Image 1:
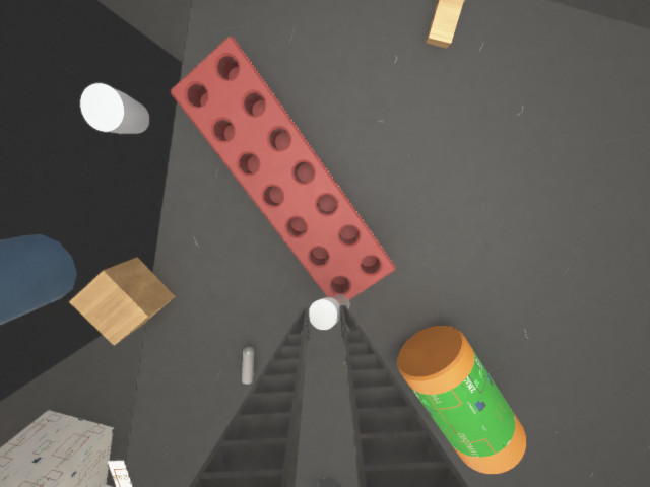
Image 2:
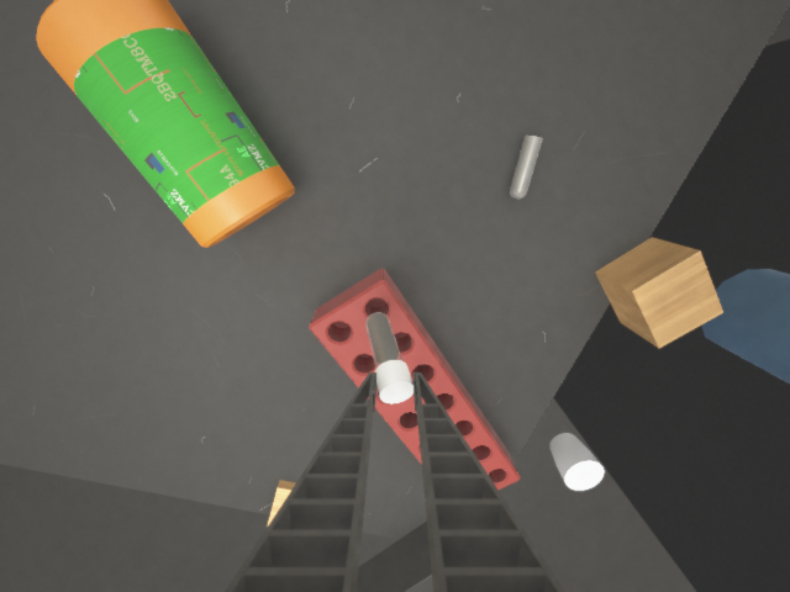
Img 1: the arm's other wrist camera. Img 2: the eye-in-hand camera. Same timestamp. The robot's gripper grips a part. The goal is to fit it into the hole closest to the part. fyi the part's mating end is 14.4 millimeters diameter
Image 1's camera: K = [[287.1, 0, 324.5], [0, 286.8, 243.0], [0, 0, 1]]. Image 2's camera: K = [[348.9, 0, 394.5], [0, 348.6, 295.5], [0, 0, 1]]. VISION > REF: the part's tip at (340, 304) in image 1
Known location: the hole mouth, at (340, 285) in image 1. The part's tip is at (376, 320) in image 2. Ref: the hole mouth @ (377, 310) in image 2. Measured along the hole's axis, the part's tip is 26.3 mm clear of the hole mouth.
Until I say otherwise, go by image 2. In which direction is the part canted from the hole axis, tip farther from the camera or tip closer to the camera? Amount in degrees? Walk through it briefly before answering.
If it were straight, the part would be seen about 25° from end-on
It's seen about 44° from end-on
Its back end leans 44 - 25 = 19° farther from the camera, so its tip points closer to the camera
Answer: 19 deg closer
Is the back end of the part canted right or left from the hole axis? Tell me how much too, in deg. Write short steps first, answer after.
Tip at (376, 320)
50 mm back along its center line: (396, 389)
If it were straight, that would be at (376, 366)
The difference has a component of 20.4 px right
At about 2.11 px/mm, that's 20.4 / 2.11 = 9.7 mm
Its back end leans asin(9.7 / 50) = 11° that way, so its tip points left
Answer: 11 deg right
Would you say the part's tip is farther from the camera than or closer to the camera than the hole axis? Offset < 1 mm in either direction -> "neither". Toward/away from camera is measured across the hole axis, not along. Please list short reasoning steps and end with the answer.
Image 2: tip at (376, 320), hole at (377, 310)
Image 1: tip at (340, 304), hole at (340, 285)
Let g be the gap along the axis, d the offset away from image 2's camera, and s the offset to the right in image 2
s ≈ -0.1 mm
In image 2 it looks 6.1 mm out along the axis: 0.4 g + 0.92 d = 6.1
In image 1 it looks 13.9 mm out along the axis: 0.36 g - 0.93 d + 0.02 s = 13.9
Solving: g = 26.3 mm, d = -4.8 mm
Answer: closer
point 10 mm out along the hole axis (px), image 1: (340, 290)
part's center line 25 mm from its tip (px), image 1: (333, 308)
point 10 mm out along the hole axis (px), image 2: (376, 316)
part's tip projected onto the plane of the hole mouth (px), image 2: (376, 303)
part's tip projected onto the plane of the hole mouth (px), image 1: (340, 290)
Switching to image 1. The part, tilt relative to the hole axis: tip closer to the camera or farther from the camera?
farther
